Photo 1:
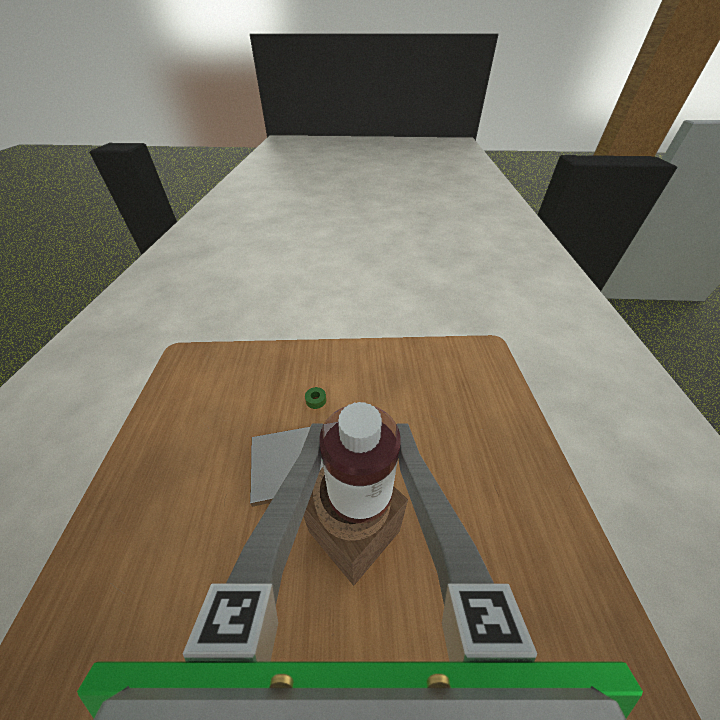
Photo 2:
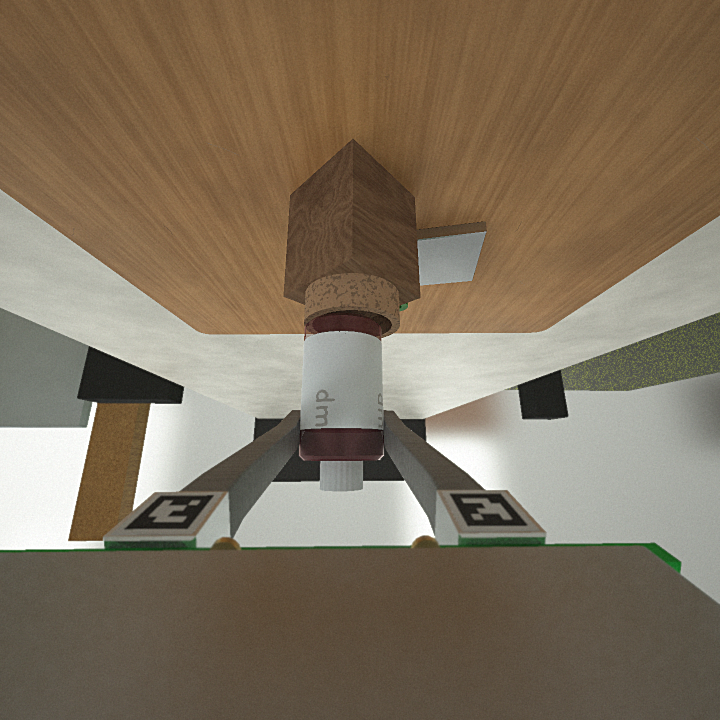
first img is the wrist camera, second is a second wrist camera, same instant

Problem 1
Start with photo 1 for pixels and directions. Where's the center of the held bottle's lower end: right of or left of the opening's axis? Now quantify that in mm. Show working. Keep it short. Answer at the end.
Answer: Leading end at (360, 491), opening at (352, 488)
Gap along the axis ≈ 0.8 mm
Pushed straight in, it lands at (360, 491)
Its miss has a component of 7.3 px right
Scale that way ≈ 1.66 px/mm
Offset = 7.3 / 1.66 = 4.4 mm
Answer: right, 4.4 mm

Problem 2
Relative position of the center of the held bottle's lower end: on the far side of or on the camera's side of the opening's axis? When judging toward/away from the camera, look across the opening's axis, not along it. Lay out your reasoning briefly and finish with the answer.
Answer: Photo 1: leading end at (360, 491), opening at (352, 488)
Photo 2: leading end at (343, 326), opening at (352, 326)
Let g be the gap along the axis, d the offset away from photo 1's camera, and s the offset to the right in photo 1
s ≈ 4.4 mm
In photo 1 it looks -1.5 mm out along the axis: 0.39 g + 0.92 d - 0.02 s = -1.5
In photo 2 it looks 0.1 mm out along the axis: 0.93 g + 0.37 d + 0.01 s = 0.1
Solving: g = 0.8 mm, d = -1.9 mm
Answer: camera's side

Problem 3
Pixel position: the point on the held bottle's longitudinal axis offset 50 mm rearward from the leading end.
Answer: (360, 448)

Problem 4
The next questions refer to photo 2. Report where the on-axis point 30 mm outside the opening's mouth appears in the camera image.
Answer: (352, 385)

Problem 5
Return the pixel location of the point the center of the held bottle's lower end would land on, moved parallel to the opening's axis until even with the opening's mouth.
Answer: (343, 325)
